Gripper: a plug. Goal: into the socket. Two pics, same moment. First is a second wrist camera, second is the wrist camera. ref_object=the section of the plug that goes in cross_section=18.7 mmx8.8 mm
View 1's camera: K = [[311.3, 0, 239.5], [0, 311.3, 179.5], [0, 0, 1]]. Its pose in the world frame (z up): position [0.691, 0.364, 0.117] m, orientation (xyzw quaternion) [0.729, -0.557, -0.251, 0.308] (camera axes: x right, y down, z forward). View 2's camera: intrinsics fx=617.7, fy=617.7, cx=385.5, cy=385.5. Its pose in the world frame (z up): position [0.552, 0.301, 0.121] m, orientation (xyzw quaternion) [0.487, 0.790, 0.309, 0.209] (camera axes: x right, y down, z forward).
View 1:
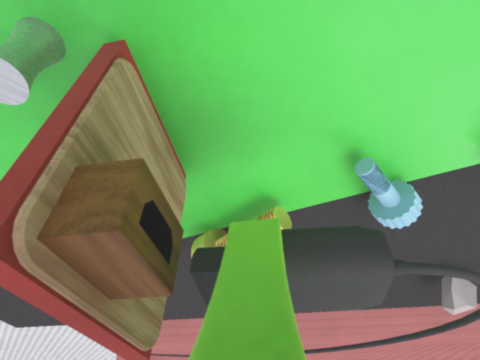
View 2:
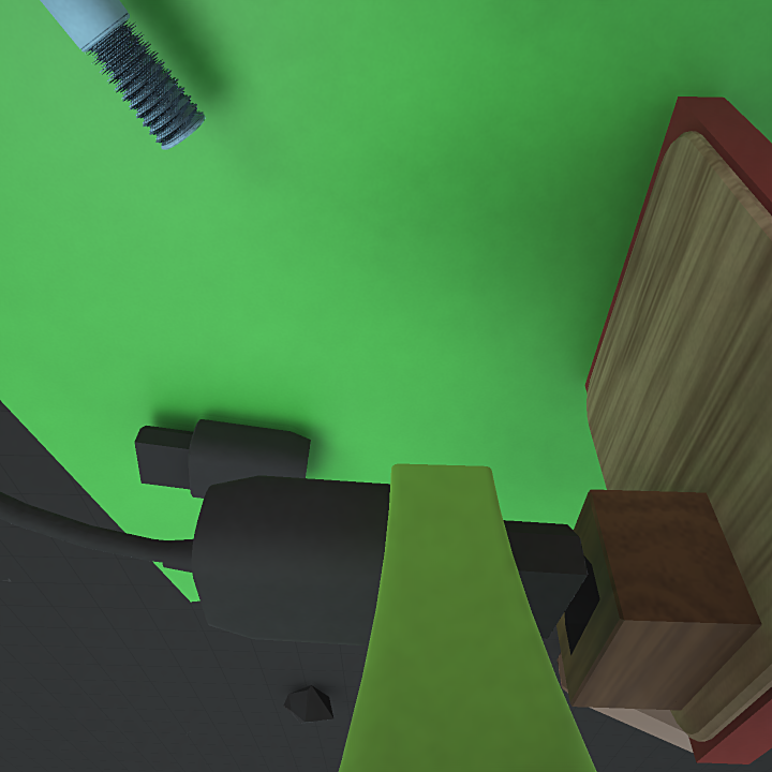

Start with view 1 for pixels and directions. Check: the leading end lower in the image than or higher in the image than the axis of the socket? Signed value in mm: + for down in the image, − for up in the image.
12.2
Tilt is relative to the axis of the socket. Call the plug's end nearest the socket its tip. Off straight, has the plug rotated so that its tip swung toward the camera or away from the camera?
Toward the camera
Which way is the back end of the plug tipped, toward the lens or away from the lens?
Away from the lens
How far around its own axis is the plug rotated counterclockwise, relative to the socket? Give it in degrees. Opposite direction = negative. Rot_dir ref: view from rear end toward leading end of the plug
-2
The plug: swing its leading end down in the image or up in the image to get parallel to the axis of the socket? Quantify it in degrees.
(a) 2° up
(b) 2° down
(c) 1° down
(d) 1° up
b
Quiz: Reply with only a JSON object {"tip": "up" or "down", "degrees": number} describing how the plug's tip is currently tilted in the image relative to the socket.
{"tip": "up", "degrees": 2}
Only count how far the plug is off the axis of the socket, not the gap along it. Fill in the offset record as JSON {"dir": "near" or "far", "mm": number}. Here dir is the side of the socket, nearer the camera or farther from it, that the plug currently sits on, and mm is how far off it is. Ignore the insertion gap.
{"dir": "far", "mm": 10.8}
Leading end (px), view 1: (199, 274)
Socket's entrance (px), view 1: (159, 230)
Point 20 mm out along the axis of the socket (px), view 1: (236, 223)
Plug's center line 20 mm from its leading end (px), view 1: (273, 272)
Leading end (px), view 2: (561, 578)
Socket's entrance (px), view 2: (578, 601)
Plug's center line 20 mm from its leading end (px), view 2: (415, 569)
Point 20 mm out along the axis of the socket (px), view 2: (452, 597)
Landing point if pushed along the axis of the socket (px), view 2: (611, 580)
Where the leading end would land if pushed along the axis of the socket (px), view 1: (176, 276)
